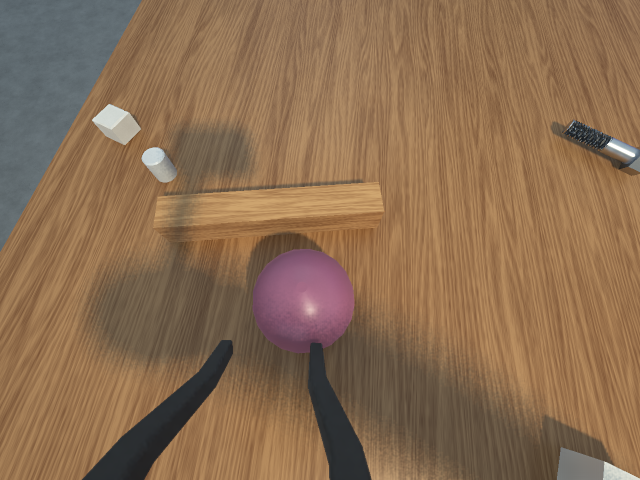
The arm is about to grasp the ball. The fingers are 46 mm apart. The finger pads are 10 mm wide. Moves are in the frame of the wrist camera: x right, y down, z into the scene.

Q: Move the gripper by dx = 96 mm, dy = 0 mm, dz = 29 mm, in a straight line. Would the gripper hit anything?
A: Yes

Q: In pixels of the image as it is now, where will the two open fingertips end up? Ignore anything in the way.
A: (383, 332) and (449, 334)

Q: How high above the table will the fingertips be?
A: 31 mm

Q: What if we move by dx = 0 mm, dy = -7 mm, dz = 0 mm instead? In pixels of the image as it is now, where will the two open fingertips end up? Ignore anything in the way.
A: (232, 335) and (310, 338)

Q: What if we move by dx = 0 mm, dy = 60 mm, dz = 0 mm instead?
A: (232, 448) and (310, 451)

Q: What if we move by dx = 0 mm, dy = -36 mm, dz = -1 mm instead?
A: (232, 287) and (310, 289)
